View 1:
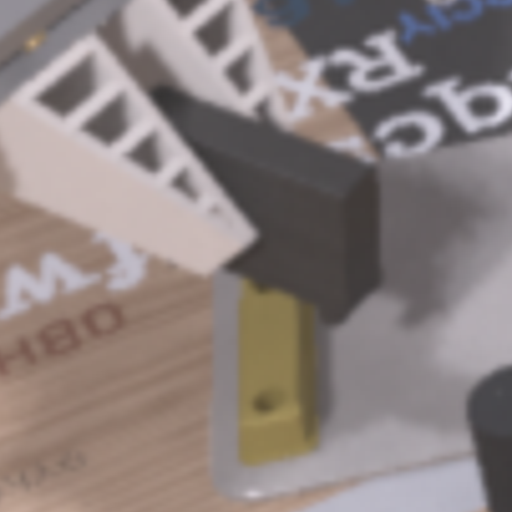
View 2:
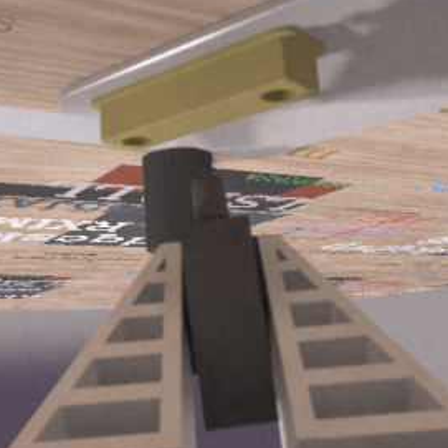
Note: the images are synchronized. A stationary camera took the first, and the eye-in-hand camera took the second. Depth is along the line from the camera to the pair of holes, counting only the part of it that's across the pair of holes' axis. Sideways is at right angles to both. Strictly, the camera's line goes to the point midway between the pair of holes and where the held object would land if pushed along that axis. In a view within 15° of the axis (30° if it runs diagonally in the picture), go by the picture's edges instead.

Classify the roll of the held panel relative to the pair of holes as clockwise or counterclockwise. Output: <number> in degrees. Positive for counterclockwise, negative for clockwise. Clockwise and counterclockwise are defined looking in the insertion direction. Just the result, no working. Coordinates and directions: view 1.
52
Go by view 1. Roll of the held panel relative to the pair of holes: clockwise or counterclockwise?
counterclockwise
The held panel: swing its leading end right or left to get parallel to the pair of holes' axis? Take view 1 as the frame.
right
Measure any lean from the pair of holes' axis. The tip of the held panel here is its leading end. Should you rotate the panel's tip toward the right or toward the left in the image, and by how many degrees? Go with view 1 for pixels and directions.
Toward the right, 8°
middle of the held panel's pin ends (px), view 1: [258, 289]
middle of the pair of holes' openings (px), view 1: [268, 339]
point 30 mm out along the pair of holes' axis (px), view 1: [240, 232]
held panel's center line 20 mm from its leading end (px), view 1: [253, 215]
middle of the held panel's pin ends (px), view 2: [208, 187]
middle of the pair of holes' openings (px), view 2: [202, 120]
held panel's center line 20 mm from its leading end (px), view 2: [223, 288]
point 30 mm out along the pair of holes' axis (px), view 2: [212, 267]
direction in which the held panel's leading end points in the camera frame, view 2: [-0.14, -0.98, 0.17]
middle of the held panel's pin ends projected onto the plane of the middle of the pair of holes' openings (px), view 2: [204, 121]
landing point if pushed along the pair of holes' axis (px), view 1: [271, 339]
